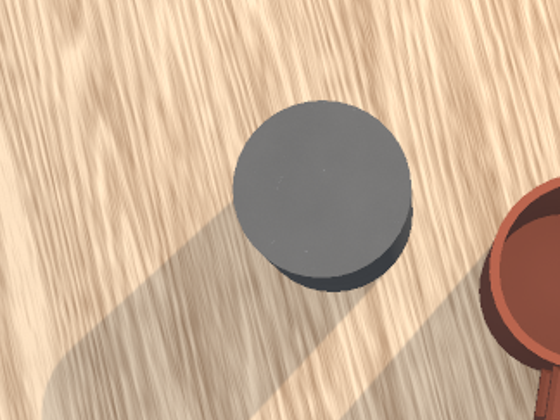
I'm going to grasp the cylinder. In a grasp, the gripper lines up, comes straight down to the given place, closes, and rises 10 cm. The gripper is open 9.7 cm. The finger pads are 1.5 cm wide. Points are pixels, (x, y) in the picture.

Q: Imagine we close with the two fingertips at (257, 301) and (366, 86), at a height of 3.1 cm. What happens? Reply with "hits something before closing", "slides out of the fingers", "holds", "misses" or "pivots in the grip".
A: holds
